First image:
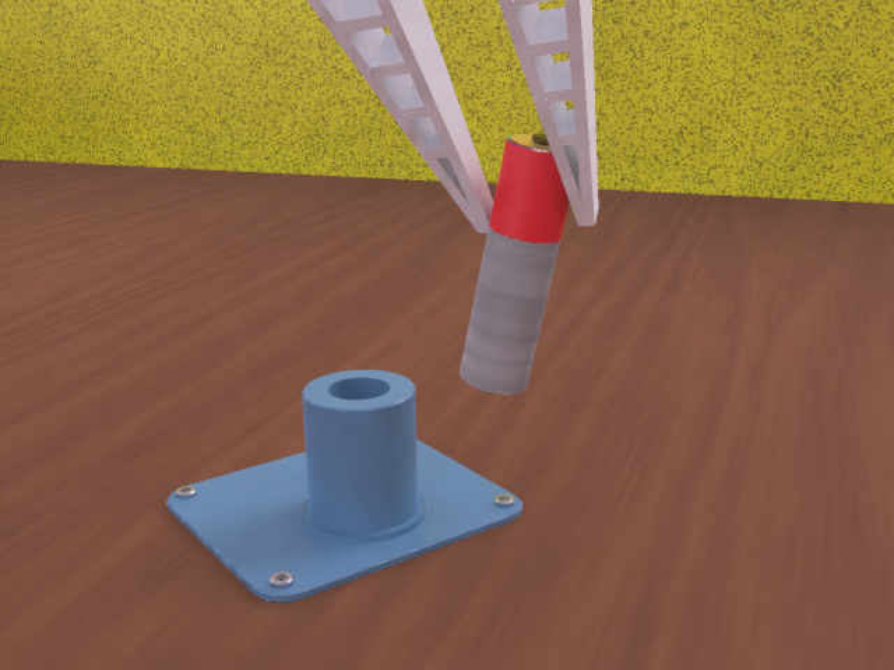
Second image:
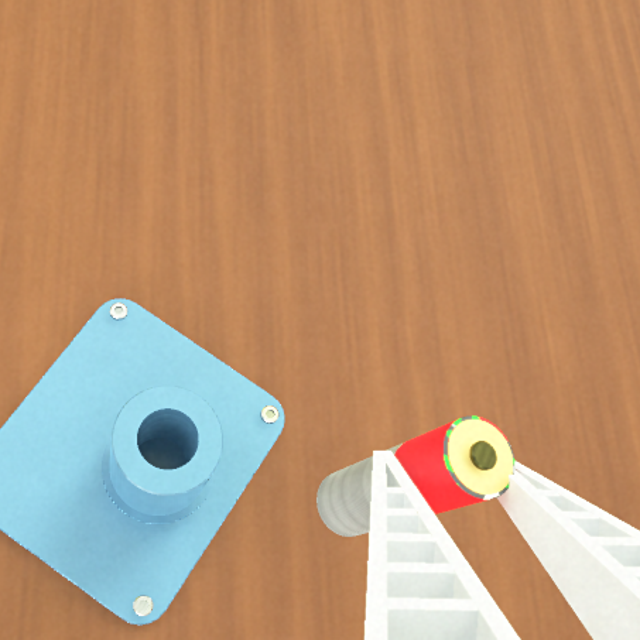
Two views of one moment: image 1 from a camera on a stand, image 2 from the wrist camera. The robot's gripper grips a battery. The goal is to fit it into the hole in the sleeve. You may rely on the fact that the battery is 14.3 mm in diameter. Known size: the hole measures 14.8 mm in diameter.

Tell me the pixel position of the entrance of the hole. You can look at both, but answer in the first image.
[358, 388]
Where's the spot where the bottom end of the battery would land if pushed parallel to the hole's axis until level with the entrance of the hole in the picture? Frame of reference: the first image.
[493, 436]
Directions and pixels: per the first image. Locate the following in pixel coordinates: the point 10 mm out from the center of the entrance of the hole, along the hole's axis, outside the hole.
[357, 348]
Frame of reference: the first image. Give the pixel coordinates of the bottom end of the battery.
[493, 380]
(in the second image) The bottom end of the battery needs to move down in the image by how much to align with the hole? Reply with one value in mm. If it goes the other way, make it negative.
-16.4
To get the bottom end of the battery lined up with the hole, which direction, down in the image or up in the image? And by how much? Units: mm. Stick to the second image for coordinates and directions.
up, 16.4 mm
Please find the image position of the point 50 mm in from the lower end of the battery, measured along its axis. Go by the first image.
[544, 143]
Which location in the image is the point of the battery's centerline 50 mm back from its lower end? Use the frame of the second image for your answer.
[481, 456]
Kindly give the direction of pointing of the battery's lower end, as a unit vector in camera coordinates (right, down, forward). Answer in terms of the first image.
[-0.18, 0.92, 0.36]
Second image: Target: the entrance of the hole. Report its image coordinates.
[167, 438]
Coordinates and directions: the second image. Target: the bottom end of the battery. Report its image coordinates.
[345, 503]
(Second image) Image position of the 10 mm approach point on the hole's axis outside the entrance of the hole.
[171, 428]
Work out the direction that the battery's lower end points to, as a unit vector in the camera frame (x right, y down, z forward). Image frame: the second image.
[-0.33, 0.37, 0.87]
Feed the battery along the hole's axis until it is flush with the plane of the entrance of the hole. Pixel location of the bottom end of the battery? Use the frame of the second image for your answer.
[330, 512]
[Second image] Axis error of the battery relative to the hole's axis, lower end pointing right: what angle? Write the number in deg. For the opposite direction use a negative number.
-12
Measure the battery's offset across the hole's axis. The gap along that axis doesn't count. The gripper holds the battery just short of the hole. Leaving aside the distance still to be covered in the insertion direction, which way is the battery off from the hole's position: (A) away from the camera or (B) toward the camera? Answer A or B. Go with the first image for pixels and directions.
B
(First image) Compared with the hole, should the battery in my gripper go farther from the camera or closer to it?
It should go farther from the camera.
